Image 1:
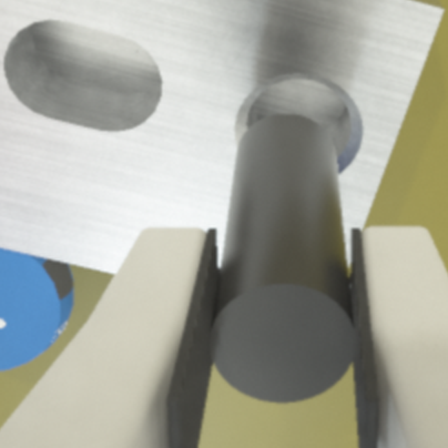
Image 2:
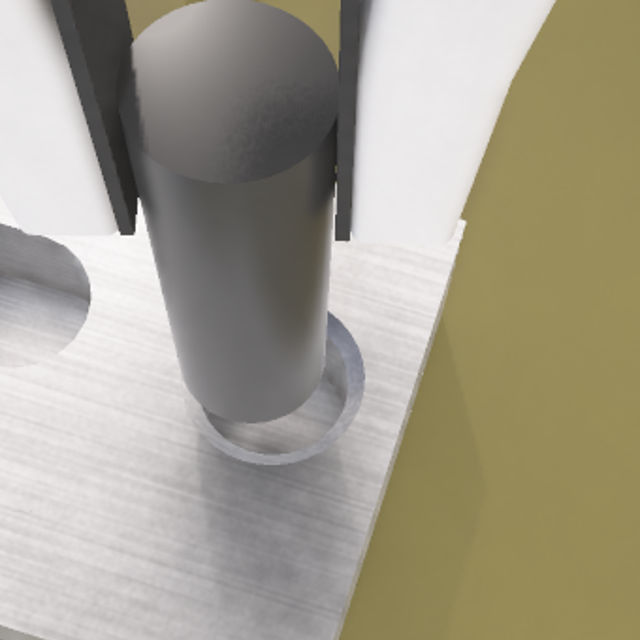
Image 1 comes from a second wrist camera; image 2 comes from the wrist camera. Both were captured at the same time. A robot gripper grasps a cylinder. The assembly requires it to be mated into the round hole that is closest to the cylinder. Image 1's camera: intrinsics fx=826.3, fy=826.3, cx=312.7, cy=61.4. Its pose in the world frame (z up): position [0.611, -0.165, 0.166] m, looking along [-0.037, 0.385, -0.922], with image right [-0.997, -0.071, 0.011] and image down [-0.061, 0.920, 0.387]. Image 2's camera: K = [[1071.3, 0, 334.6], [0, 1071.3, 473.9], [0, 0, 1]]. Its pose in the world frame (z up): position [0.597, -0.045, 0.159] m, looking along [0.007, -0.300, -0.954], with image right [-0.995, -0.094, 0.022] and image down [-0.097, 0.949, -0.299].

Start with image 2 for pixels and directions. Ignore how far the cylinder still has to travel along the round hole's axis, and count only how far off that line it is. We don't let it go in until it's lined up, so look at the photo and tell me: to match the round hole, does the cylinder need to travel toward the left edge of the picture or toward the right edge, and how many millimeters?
Toward the right edge, 2.2 mm
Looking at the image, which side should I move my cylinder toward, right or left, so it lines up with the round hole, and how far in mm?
Right, 2.2 mm
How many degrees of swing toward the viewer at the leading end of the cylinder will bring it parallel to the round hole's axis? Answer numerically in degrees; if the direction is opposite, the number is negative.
-2
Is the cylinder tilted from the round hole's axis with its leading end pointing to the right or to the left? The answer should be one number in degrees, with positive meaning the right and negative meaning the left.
-1
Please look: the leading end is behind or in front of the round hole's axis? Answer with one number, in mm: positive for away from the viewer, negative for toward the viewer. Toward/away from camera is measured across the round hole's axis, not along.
-0.5
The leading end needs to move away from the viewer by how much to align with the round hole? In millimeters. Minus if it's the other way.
0.5
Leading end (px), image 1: (286, 159)
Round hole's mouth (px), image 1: (298, 132)
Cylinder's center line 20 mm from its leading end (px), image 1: (285, 221)
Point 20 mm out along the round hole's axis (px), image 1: (298, 191)
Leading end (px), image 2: (252, 355)
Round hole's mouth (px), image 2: (273, 377)
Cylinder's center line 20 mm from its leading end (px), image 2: (244, 269)
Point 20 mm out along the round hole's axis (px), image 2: (266, 306)
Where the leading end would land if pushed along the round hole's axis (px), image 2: (255, 382)
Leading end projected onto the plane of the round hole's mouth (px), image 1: (287, 136)
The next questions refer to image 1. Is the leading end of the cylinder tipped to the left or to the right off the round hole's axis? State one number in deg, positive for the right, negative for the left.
-1
